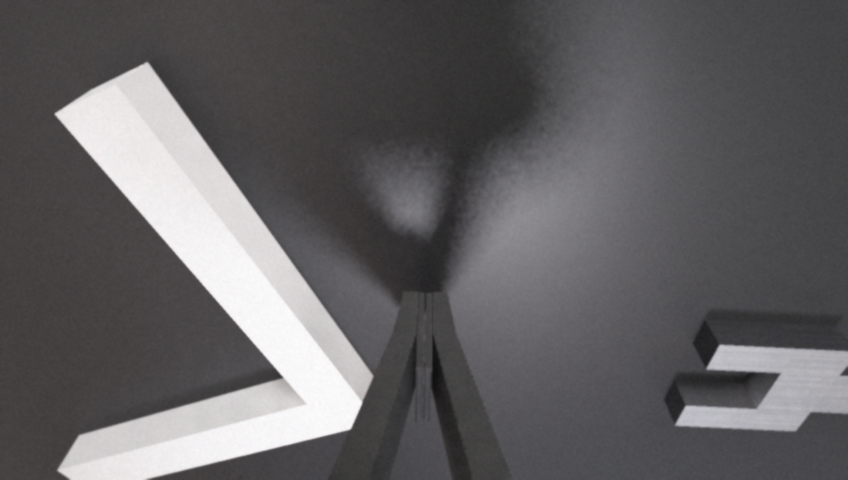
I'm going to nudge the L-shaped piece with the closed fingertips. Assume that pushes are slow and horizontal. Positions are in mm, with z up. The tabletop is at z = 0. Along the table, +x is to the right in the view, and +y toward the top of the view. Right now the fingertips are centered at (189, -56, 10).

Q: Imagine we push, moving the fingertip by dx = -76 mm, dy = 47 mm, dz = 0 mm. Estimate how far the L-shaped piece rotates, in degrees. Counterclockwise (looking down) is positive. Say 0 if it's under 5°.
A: 19

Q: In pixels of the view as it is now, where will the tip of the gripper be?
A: (118, 179)

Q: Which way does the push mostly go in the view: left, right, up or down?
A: left

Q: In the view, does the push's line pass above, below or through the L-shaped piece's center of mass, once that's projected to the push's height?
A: Above it
